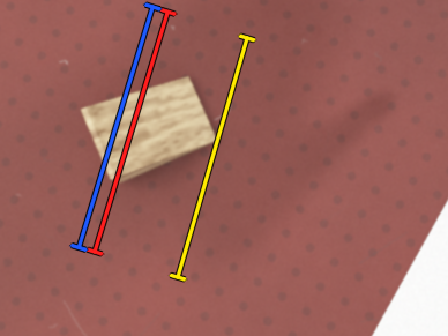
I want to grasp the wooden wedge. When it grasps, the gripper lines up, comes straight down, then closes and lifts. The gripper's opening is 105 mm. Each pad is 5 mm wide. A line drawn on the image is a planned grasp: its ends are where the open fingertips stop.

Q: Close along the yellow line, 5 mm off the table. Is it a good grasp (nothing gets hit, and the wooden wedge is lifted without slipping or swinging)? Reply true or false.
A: false
